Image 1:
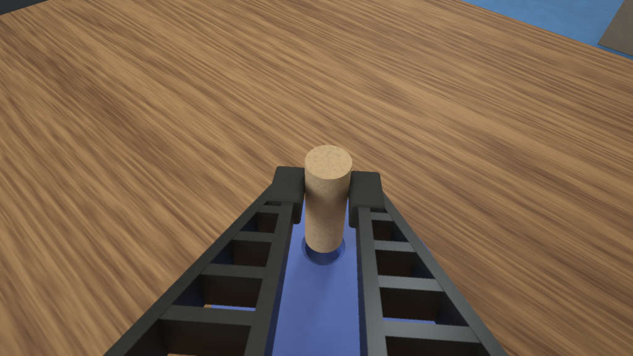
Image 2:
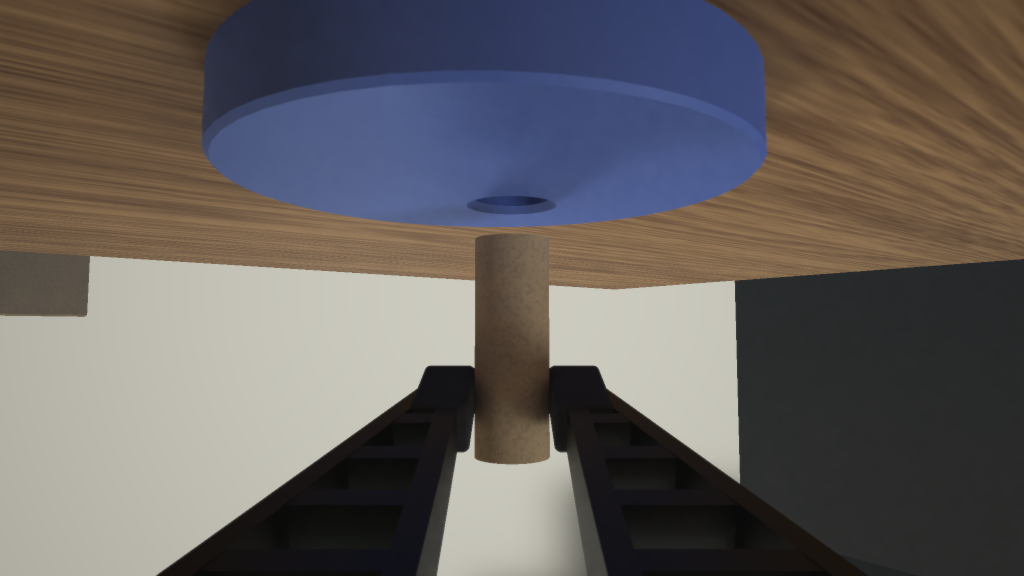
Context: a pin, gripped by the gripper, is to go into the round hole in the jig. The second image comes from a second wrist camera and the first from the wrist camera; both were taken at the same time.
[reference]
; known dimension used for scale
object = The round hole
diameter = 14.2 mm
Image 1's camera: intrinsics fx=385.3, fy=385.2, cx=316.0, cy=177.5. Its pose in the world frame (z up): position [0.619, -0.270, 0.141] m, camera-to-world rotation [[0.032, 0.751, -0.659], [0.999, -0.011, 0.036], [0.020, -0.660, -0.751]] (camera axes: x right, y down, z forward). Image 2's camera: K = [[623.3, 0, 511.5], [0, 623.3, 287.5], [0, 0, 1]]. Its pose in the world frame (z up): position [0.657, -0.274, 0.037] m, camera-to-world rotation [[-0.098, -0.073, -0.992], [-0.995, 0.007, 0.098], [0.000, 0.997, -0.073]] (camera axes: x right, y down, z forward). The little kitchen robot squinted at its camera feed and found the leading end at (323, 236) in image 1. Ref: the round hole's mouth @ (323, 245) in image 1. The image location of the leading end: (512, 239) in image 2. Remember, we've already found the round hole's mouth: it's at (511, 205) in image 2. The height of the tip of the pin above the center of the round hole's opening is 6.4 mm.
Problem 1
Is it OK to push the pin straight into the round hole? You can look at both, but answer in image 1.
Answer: Yes. It's lined up and straight, so push it straight in.
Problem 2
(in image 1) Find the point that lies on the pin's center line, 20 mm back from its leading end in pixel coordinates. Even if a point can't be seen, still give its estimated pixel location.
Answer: (325, 203)
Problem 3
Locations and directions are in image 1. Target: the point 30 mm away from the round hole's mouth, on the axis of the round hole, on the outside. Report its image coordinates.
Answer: (326, 197)
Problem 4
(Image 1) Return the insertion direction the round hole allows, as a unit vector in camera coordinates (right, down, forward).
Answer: [-0.02, 0.66, 0.75]
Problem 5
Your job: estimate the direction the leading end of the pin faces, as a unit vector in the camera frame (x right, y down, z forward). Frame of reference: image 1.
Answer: [-0.02, 0.66, 0.75]
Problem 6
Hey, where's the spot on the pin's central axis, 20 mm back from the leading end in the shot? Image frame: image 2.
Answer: (512, 345)
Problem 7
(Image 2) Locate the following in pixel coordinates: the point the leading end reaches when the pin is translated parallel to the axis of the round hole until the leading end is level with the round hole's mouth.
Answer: (512, 205)
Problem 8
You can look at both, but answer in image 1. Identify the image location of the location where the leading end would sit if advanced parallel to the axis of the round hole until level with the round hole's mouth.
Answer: (323, 245)
